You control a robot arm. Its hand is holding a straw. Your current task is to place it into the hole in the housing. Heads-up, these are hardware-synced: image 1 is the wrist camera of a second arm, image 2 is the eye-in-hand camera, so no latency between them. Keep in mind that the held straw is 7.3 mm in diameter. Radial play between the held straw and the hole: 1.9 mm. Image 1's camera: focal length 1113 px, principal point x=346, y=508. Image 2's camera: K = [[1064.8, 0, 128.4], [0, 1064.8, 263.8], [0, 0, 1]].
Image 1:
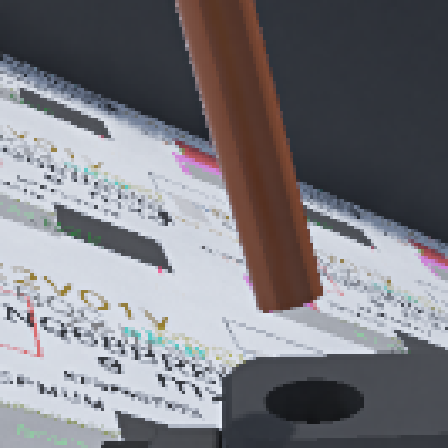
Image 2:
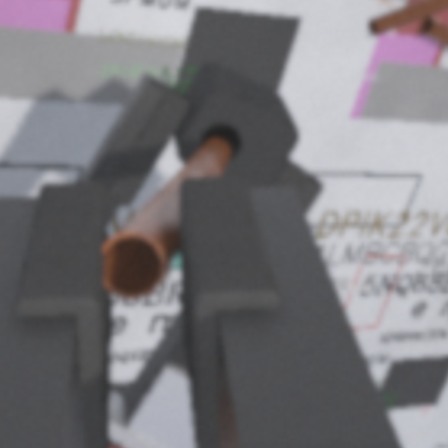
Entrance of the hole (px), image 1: x=314, y=400
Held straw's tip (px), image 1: x=290, y=301
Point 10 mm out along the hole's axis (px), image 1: x=313, y=315
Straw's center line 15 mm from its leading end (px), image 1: x=253, y=156
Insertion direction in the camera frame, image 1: [0.00, 0.85, 0.52]
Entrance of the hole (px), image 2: x=220, y=143
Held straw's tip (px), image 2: x=215, y=152
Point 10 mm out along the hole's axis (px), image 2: x=223, y=154
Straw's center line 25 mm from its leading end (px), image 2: x=210, y=160
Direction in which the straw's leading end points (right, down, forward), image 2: [0.13, -0.18, 0.98]
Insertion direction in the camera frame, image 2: [0.01, -0.40, 0.92]
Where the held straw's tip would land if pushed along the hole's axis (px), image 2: x=212, y=139
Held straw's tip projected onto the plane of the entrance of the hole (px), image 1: x=293, y=401

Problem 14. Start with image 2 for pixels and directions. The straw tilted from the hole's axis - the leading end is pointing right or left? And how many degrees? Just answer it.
4° right

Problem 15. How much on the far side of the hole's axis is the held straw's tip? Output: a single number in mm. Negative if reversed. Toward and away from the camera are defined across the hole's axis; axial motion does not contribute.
-1.6

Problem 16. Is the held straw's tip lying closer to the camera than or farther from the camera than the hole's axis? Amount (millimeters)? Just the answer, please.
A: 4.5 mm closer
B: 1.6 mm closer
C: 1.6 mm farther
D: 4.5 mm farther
B

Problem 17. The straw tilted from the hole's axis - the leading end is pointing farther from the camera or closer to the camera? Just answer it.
Farther

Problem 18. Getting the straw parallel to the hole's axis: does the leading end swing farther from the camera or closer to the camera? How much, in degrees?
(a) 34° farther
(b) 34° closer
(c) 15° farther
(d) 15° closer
d
